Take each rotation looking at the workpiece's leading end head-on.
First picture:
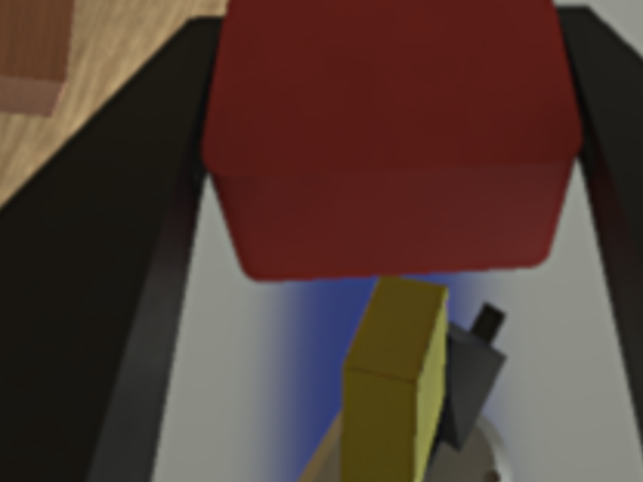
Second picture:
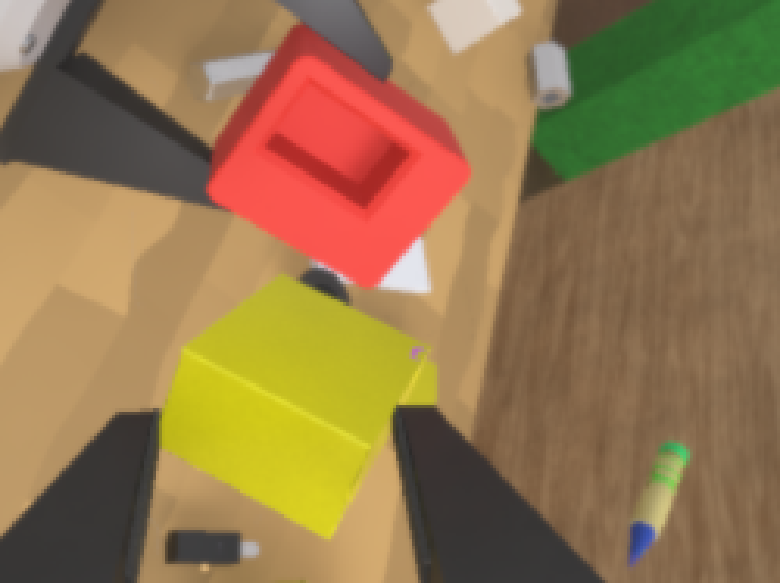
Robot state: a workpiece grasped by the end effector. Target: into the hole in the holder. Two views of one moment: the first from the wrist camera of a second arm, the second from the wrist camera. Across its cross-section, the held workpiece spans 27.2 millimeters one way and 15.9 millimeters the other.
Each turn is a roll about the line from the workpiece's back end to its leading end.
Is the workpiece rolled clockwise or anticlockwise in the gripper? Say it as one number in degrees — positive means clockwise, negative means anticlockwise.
-20
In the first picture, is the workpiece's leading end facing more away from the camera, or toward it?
toward
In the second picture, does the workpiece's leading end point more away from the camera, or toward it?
away
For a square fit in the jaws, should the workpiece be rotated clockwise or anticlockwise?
clockwise
